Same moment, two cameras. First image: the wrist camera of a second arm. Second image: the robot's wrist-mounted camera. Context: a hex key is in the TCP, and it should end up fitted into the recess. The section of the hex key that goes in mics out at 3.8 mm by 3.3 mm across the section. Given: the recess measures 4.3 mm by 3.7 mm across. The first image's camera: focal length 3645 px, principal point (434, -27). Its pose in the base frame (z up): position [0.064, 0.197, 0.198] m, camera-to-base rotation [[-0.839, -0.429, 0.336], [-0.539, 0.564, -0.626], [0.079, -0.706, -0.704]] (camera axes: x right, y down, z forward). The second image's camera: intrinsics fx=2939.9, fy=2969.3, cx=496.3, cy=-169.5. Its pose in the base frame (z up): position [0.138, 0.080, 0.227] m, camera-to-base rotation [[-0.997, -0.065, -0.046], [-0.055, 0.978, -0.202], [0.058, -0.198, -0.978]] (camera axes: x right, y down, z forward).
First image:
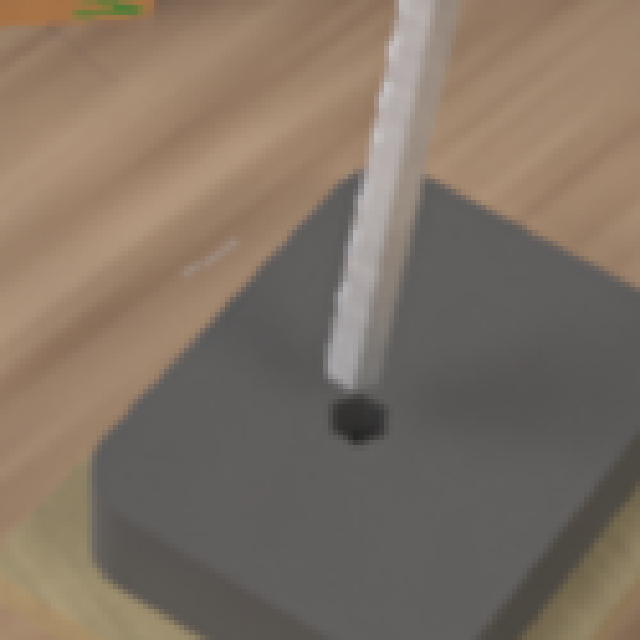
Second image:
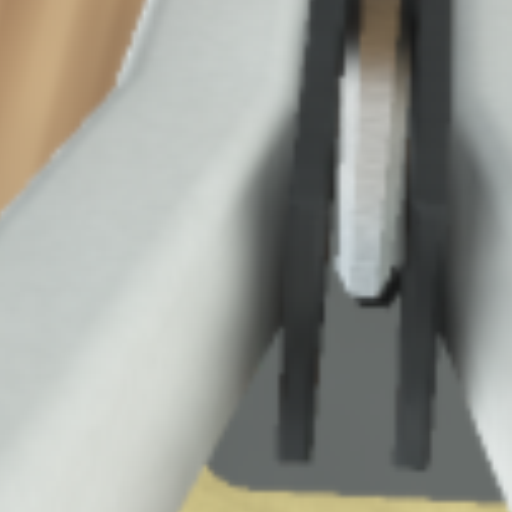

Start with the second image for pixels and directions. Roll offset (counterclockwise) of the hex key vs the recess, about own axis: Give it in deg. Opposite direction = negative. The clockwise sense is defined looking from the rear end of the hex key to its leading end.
0
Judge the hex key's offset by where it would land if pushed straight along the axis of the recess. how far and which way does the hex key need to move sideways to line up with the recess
0.9 mm right
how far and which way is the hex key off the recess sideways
0.9 mm left
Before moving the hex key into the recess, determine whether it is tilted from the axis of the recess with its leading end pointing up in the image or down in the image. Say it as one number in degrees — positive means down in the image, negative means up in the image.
11
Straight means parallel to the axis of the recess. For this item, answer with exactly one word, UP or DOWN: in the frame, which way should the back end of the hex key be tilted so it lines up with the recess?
DOWN
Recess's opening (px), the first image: (358, 419)
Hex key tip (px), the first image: (352, 372)
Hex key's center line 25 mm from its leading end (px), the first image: (418, 63)
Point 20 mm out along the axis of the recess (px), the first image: (380, 215)
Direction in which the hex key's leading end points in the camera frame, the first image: [-0.17, 0.80, 0.57]
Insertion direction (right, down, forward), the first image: [-0.08, 0.71, 0.70]
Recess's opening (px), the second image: (376, 281)
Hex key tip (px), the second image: (364, 274)
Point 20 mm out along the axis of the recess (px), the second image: (382, 266)
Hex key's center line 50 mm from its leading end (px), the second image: (377, 53)
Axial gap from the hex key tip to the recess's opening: 3.8 mm
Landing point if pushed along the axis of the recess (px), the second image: (363, 276)
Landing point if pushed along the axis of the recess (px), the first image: (348, 409)
